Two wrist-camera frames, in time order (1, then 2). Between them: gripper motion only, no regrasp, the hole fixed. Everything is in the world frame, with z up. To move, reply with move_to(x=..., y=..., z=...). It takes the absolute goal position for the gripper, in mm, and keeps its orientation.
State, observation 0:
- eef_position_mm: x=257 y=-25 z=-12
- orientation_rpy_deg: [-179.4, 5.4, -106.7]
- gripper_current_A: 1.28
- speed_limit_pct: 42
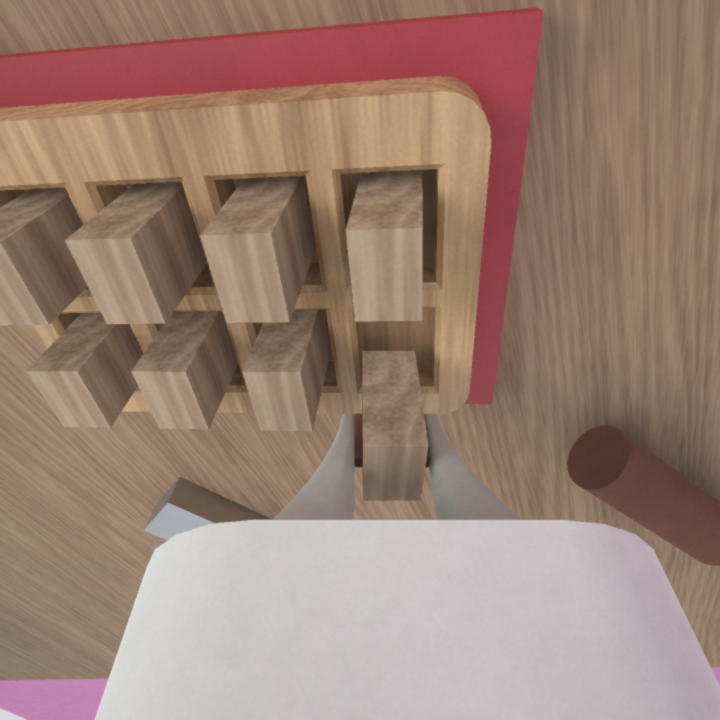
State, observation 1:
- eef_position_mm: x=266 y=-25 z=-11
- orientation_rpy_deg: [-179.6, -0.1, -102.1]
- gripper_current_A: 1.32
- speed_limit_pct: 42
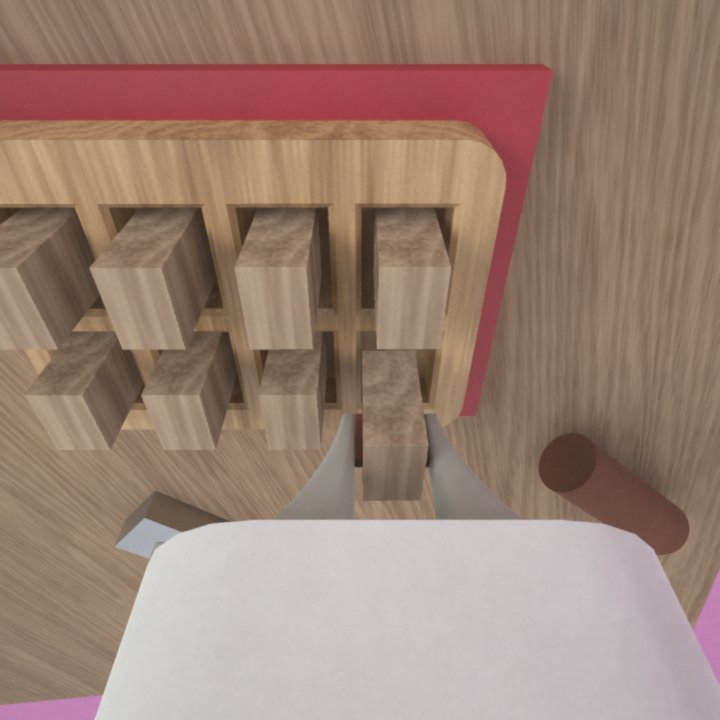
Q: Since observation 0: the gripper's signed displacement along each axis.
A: x=9 y=0 z=1

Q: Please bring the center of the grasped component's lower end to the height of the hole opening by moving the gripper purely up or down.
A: move_to(x=266, y=-25, z=-14)
